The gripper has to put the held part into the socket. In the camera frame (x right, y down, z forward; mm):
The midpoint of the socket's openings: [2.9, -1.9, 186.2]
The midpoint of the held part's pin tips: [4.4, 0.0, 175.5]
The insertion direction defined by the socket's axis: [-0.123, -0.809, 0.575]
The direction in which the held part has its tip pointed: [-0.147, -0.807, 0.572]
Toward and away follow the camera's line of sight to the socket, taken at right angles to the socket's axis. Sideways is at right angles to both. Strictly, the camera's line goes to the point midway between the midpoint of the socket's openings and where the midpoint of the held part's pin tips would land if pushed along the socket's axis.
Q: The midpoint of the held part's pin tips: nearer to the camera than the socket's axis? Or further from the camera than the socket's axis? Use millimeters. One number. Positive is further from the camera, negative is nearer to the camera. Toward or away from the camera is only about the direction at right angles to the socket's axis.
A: -7.5
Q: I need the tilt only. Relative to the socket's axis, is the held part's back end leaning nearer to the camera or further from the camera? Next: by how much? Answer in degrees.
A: 0 deg
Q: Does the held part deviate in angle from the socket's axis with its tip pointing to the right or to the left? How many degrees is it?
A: 1 deg left
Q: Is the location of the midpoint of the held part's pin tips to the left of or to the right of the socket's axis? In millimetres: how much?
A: 1.4 mm right
